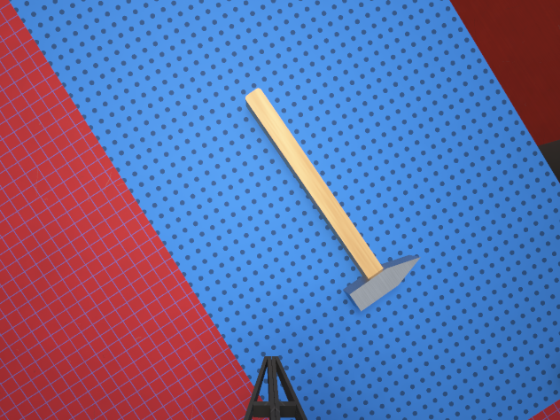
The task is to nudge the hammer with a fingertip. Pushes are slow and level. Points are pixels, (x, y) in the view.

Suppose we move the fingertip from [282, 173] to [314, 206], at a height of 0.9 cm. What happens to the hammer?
It slides along with almost no turn.
